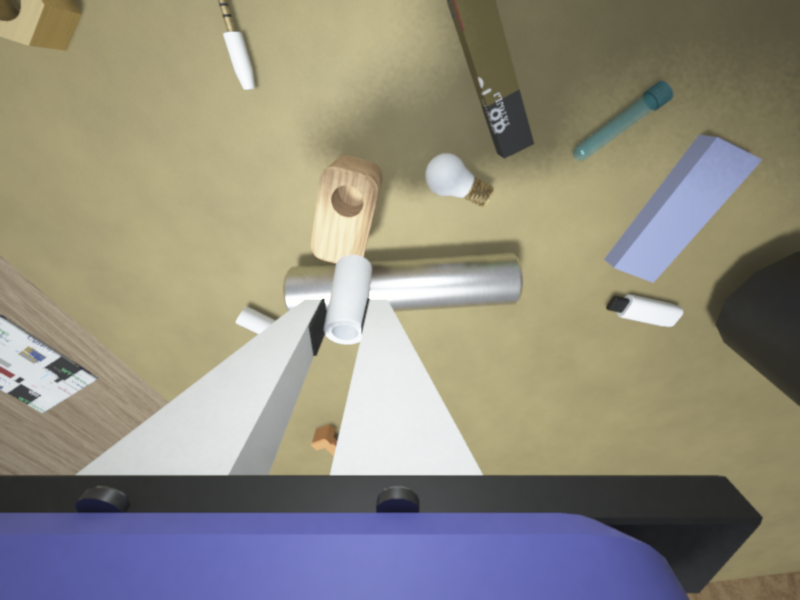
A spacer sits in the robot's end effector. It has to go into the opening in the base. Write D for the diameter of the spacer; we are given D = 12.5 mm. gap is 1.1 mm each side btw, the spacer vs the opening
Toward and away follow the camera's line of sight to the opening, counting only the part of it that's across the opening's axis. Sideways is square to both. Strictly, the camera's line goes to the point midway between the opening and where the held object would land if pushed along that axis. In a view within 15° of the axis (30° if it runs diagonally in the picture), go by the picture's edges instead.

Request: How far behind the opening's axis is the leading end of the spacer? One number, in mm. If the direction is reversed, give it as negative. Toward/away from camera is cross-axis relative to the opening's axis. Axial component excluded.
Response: 6
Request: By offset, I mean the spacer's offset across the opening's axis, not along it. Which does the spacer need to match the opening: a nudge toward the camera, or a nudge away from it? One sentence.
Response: It needs a nudge toward the camera.
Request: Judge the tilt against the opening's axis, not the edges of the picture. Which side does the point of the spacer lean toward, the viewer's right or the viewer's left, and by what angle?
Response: The viewer's left, 8°
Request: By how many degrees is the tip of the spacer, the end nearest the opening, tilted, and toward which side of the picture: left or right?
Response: 8° to the left
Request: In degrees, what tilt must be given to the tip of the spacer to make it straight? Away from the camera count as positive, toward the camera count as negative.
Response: +14°
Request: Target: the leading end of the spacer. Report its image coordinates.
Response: (354, 268)
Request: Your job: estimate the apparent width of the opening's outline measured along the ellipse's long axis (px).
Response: 34 px
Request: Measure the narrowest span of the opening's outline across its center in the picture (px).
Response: 31 px
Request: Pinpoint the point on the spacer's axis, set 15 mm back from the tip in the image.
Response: (349, 300)
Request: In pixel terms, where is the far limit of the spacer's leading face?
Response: (347, 279)
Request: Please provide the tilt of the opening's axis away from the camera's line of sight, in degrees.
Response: 19°
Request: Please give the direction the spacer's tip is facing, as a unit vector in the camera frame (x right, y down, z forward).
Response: [-0.02, -0.74, 0.68]
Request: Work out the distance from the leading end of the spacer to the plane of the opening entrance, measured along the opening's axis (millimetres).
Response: 45 mm
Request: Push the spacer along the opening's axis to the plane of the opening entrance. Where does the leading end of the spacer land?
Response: (367, 224)
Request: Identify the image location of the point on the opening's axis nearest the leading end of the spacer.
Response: (325, 239)
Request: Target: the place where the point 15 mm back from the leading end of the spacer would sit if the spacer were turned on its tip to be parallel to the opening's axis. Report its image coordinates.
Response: (347, 290)
